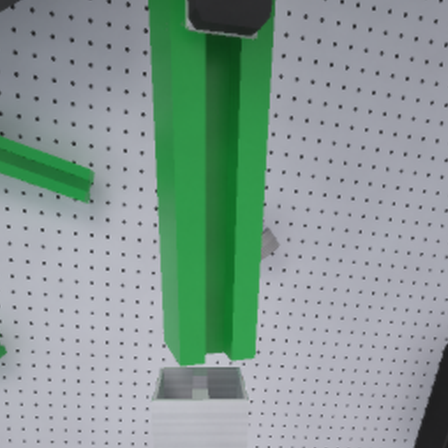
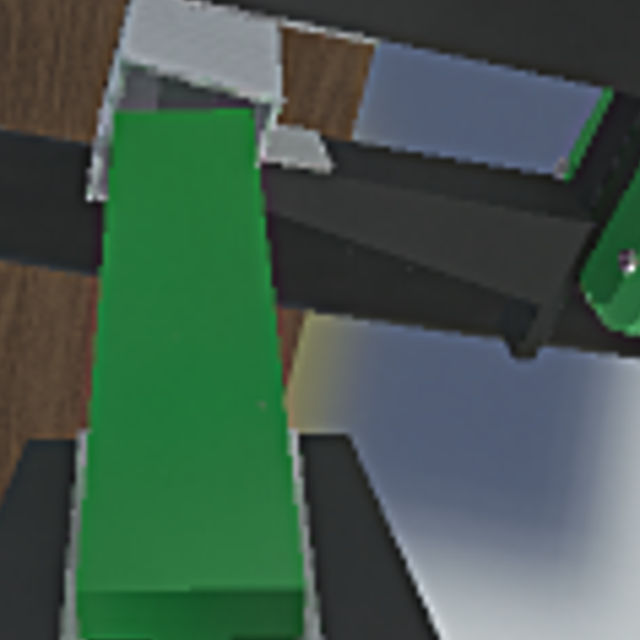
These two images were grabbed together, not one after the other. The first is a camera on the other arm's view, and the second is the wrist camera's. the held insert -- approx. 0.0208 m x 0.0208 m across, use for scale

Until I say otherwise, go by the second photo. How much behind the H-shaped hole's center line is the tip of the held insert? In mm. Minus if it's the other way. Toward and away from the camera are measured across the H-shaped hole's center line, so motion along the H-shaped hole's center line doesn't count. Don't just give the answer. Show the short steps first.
The second photo: tip at [184, 170], H-shaped hole at [181, 149]
The first photo: tip at [207, 349], H-shaped hole at [200, 382]
Let g be the gap along the axis, d the offset away from the second photo's camera, and s the offset to the right in the second photo
s ≈ 0.5 mm
In the second photo it looks 3.1 mm out along the axis: 0.48 g + 0.88 d = 3.1
In the first photo it looks 9.3 mm out along the axis: 0.93 g - 0.08 d - 0.37 s = 9.3
Solving: g = 10.0 mm, d = -1.9 mm
Final answer: -1.9

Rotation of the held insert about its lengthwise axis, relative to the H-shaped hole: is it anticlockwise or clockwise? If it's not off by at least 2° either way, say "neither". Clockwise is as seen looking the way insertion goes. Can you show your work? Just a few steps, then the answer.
Across its tip, its midline runs from [117, 170] to [250, 169]
Matched to the H-shaped hole, that would run from [118, 154] to [248, 185]
So it's rolled about 16° anticlockwise
Final answer: anticlockwise

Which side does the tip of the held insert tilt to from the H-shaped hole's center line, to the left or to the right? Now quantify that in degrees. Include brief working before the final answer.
Tip at [184, 170]
50 mm back along its center line: [187, 373]
If it were straight, that would be at [171, 369]
The difference has a component of 15.4 px to the right
At about 8.15 px/mm, that's 15.4 / 8.15 = 1.9 mm
Its tail end leans asin(1.9 / 50) = 2° that way, so its tip points to the left
Final answer: 2° left
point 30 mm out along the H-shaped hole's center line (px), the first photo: [199, 277]
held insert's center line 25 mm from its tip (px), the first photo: [207, 258]
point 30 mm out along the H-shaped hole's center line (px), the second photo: [175, 249]
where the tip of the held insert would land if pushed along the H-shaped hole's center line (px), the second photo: [185, 139]
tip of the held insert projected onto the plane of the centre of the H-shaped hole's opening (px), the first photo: [207, 382]

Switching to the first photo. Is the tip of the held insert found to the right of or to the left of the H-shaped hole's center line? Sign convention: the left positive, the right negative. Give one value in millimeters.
-2.0

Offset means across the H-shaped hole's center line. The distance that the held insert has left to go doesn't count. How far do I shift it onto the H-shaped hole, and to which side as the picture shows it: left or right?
2.0 mm to the left
